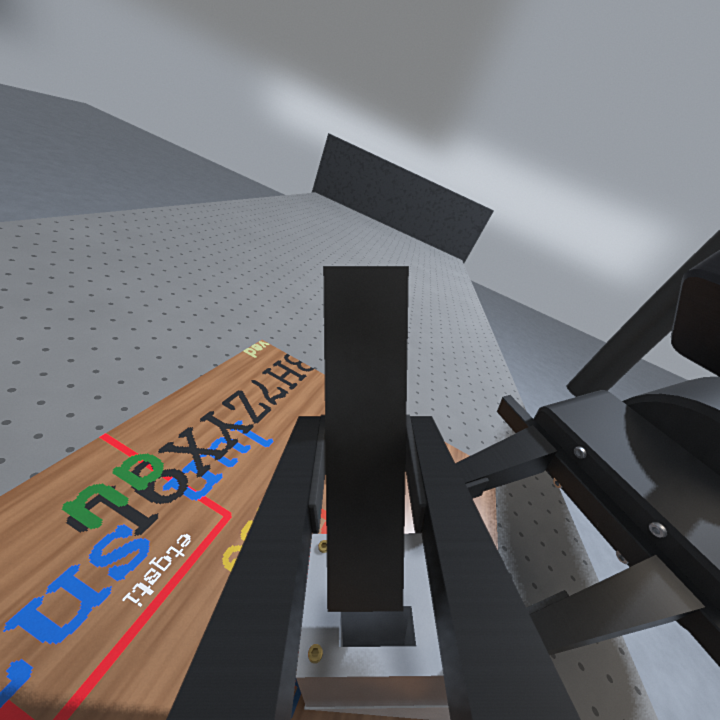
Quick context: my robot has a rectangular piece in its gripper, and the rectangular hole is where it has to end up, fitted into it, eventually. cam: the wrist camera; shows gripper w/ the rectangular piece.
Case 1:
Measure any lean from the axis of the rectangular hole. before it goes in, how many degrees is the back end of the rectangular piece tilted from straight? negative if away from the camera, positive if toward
-27°
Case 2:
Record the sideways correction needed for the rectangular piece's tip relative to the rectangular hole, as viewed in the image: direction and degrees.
Left, 2°
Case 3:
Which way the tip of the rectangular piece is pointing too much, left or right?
It points too much to the right.
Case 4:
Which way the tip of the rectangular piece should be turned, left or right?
It should be turned to the left.
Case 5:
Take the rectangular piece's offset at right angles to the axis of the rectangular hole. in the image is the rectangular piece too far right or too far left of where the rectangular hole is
too far left
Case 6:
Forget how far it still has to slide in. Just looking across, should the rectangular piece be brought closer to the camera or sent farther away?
closer
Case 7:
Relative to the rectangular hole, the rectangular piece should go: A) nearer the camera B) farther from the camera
A
